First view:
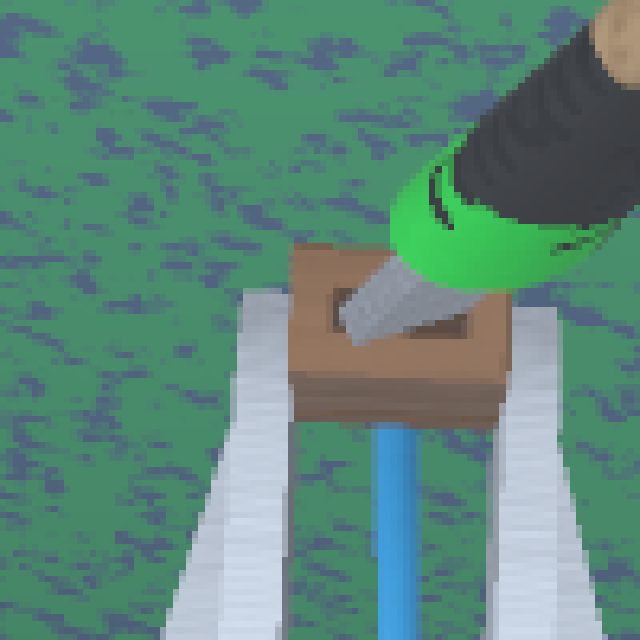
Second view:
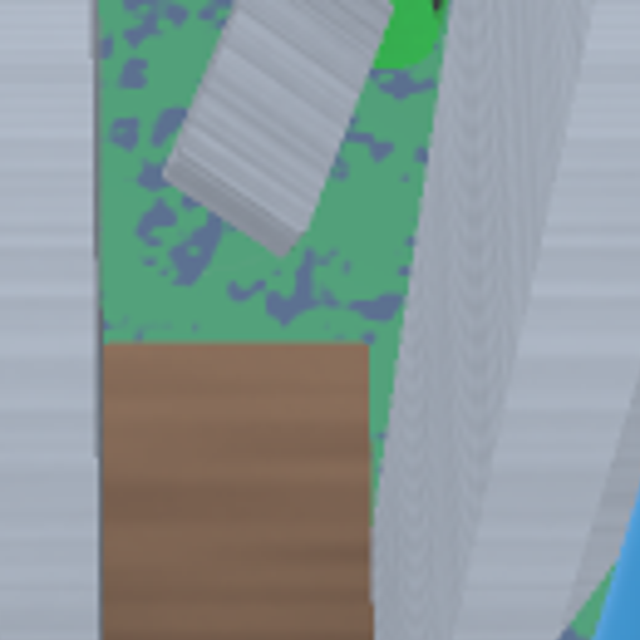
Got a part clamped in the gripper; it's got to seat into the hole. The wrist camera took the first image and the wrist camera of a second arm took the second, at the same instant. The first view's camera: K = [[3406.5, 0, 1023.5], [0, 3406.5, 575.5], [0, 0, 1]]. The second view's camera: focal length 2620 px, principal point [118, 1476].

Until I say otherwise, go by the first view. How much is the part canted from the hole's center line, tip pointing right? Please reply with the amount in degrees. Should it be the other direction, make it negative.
-18.6

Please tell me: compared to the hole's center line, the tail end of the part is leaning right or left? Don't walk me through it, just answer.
right

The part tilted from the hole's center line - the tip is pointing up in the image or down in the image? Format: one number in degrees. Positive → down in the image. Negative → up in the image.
+10.7

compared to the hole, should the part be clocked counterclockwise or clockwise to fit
clockwise

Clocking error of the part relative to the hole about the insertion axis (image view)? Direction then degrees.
CCW 24.1 deg
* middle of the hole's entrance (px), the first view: [401, 311]
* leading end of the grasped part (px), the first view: [401, 312]
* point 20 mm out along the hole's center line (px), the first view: [405, 248]
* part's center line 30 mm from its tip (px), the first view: [625, 99]
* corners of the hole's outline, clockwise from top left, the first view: [334, 286], [470, 293], [468, 337], [333, 330]
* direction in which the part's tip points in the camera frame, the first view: [-0.49, 0.25, 0.84]
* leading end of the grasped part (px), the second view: [232, 206]
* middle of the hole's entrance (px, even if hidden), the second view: [233, 380]
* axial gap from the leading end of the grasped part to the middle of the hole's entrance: 8 mm
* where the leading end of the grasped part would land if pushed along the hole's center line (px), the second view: [233, 364]
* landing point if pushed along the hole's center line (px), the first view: [400, 335]

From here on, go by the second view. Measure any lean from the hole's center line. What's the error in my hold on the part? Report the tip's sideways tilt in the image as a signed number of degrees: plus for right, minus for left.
-17.7°
